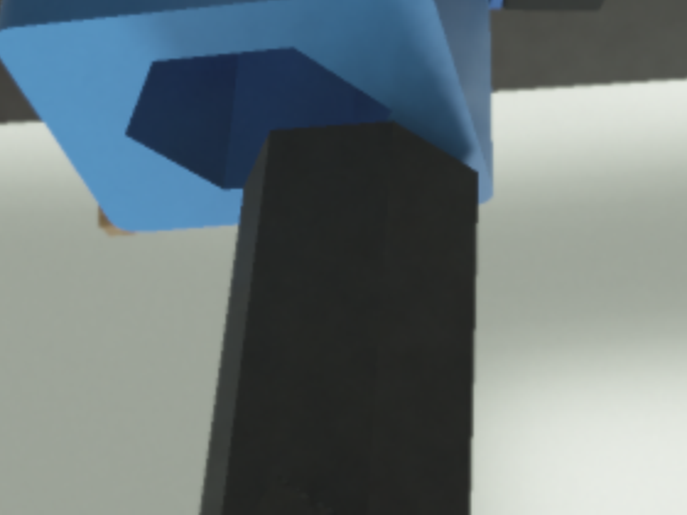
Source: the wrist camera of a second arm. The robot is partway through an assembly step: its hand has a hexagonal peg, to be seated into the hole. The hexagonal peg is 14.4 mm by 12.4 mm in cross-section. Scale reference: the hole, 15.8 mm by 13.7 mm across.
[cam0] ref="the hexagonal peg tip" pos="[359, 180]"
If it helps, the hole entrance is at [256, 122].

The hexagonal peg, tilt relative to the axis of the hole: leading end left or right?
right
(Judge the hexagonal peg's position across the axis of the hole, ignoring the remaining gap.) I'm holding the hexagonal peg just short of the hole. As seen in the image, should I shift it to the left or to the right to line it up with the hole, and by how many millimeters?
To the left, 6.2 mm
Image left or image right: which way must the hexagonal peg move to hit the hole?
Image left
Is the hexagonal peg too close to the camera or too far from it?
Too far
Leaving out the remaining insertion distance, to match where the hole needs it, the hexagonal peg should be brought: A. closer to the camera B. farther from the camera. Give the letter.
A
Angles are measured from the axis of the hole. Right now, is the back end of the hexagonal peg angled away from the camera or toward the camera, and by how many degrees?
Away from the camera, 2 degrees
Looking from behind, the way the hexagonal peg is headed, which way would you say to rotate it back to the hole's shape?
Clockwise.
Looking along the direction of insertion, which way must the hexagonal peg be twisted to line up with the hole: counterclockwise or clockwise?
clockwise
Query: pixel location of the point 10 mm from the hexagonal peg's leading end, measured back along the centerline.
[345, 345]
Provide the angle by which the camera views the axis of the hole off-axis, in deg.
58
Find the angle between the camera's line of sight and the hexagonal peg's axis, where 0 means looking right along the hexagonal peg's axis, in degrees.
61
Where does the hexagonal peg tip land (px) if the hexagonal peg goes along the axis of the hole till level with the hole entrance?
[359, 173]
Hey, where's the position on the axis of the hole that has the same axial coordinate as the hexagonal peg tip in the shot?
[255, 129]
